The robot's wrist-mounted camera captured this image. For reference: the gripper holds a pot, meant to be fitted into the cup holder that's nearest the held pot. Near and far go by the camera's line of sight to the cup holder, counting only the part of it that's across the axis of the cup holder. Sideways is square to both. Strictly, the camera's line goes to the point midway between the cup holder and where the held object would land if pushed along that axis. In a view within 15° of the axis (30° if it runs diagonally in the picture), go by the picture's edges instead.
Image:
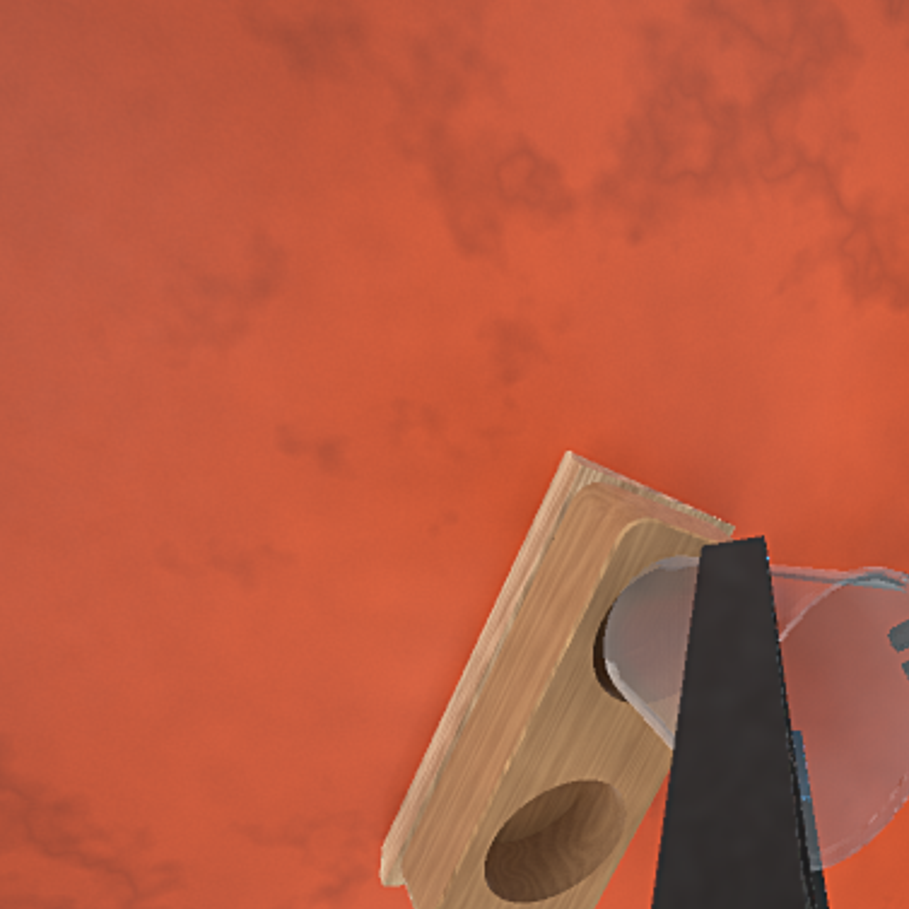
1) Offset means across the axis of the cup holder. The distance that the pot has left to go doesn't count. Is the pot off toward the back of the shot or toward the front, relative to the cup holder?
Toward the front
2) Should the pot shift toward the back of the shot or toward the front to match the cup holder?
Toward the back
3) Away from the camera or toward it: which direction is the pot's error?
Toward the camera.
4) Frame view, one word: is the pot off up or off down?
up
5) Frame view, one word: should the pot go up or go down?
down
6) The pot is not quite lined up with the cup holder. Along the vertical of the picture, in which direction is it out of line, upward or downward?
Upward
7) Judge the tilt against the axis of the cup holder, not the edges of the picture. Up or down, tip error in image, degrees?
Down 10°
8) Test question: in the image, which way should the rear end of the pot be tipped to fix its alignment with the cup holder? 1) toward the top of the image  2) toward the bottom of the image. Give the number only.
2
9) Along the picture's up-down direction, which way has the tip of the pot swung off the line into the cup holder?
Downward
